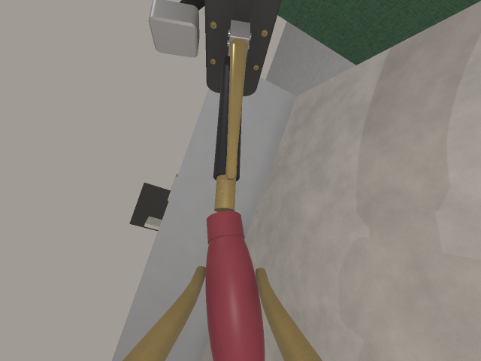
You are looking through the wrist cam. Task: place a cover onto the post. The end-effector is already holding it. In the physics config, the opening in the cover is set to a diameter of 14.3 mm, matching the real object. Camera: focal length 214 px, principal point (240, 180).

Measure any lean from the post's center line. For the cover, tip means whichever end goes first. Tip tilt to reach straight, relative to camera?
11° toward the camera.
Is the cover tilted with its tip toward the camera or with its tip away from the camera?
It's tilted 11° with its tip away from the camera.
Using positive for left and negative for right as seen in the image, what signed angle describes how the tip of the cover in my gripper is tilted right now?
9°
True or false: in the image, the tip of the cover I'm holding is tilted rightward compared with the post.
False
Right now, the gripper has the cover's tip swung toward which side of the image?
Left
